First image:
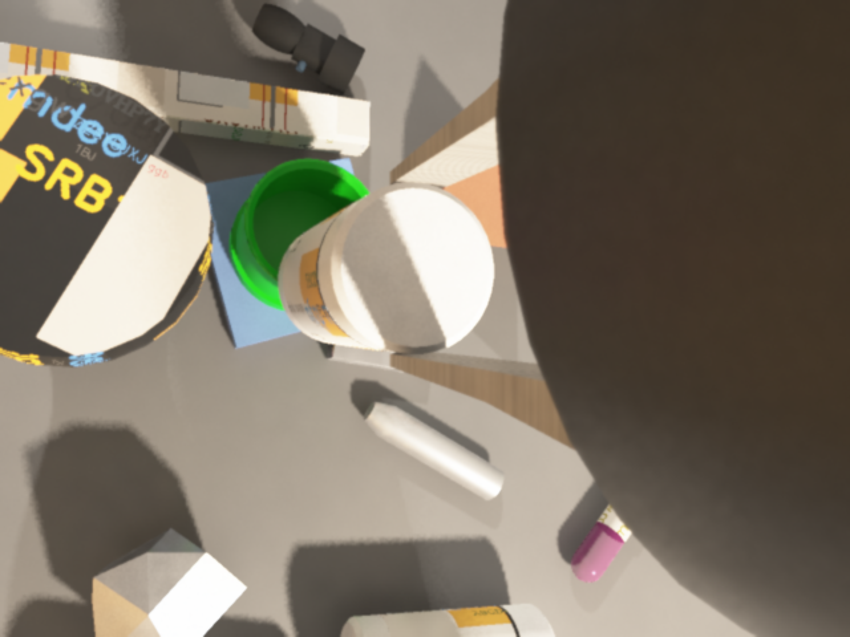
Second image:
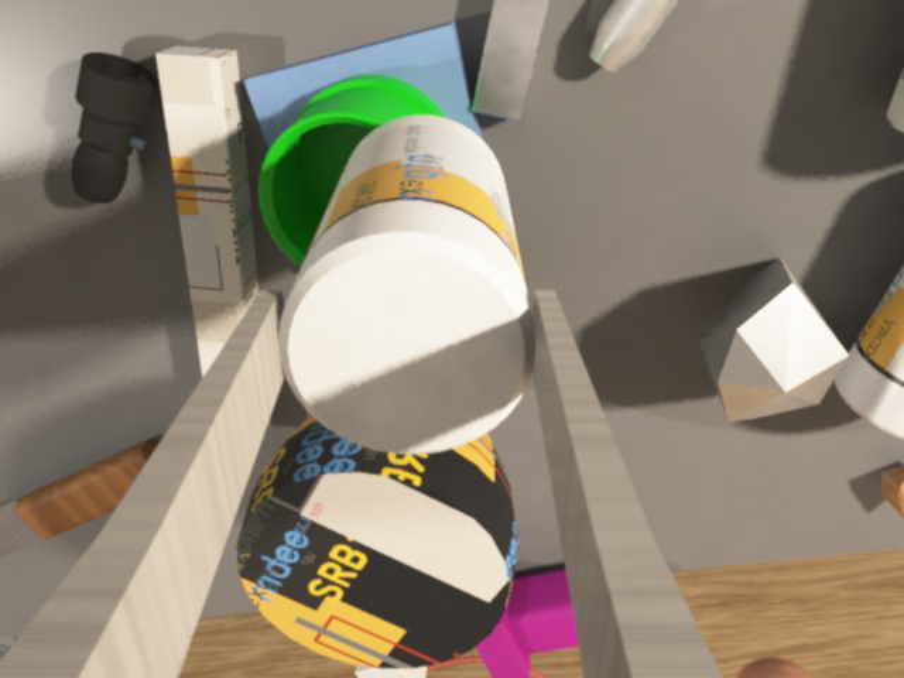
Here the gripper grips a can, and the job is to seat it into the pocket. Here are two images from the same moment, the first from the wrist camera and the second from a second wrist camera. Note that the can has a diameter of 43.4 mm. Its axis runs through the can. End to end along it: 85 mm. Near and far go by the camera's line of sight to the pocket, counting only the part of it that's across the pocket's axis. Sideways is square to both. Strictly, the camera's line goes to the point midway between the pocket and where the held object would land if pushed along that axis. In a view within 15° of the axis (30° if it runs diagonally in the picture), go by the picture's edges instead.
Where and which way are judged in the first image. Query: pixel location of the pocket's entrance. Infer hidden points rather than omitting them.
[315, 225]
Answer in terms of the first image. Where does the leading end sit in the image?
[337, 283]
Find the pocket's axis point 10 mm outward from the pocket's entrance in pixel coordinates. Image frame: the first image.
[320, 218]
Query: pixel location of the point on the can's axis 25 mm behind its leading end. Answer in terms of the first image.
[355, 280]
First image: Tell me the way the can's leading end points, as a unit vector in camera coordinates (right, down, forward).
[-0.36, 0.00, 0.93]
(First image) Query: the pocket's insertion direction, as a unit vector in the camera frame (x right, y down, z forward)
[-0.34, 0.11, 0.93]
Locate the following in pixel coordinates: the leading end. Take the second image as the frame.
[423, 195]
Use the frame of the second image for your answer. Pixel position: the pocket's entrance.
[346, 204]
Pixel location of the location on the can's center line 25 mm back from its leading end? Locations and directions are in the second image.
[420, 229]
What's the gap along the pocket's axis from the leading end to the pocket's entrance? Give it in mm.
8 mm
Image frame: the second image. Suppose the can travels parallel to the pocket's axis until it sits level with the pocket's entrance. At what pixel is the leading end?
[427, 186]
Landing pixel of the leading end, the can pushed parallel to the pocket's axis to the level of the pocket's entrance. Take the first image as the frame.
[332, 287]
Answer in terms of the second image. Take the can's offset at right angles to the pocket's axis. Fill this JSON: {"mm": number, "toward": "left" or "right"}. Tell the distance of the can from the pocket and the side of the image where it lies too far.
{"mm": 17, "toward": "right"}
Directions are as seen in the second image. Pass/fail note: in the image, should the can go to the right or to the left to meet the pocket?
To the left
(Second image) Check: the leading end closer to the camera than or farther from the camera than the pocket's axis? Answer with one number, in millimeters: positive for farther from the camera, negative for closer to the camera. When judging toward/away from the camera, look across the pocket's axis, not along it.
-17
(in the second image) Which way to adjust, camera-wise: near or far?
Far.
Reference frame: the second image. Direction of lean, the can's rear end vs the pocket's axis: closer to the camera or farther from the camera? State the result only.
closer
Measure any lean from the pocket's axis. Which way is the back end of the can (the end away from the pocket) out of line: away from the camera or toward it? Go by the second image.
Toward it
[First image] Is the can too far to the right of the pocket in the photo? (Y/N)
Y
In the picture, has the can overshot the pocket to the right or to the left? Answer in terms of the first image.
It has overshot to the right.
